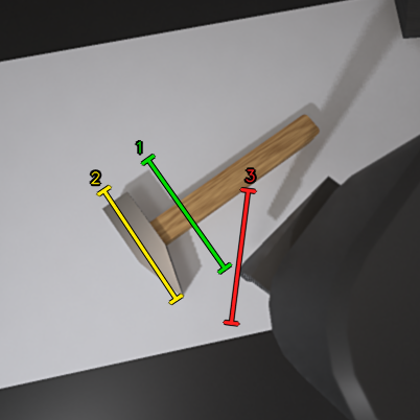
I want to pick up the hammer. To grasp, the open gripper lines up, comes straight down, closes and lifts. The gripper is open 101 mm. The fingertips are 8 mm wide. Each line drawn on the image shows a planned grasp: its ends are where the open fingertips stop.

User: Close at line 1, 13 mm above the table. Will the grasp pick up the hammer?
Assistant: Yes
